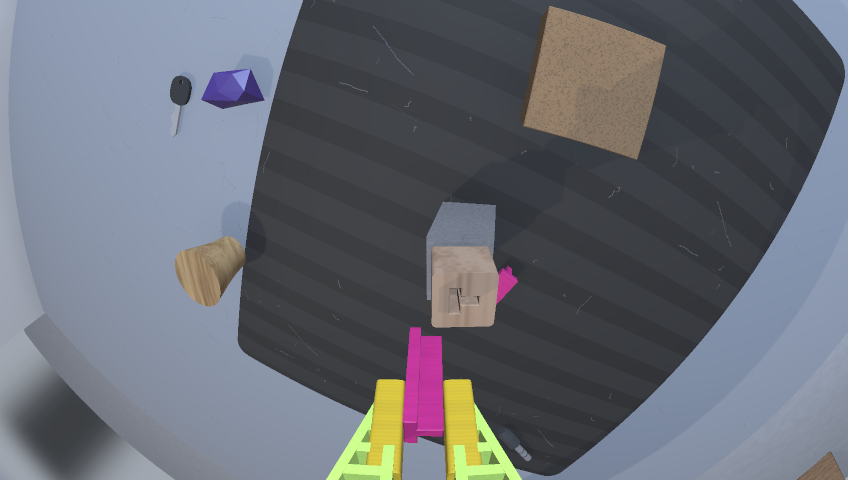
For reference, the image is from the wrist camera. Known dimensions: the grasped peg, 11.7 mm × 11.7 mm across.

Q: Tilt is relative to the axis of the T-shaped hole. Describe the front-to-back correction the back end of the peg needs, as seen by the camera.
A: Leaning toward the camera
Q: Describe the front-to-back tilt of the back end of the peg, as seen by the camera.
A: Leaning away from the camera
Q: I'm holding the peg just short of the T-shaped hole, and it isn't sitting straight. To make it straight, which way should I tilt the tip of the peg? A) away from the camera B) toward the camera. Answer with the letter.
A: A
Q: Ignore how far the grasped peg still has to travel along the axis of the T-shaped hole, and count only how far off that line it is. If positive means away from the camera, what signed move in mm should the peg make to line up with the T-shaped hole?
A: -5 mm
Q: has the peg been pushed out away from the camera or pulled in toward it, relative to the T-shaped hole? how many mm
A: pushed out away from the camera, 5 mm
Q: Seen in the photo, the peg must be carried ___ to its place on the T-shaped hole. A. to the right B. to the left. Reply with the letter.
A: A
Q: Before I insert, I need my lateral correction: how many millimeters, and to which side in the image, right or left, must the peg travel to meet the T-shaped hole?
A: 16 mm, right
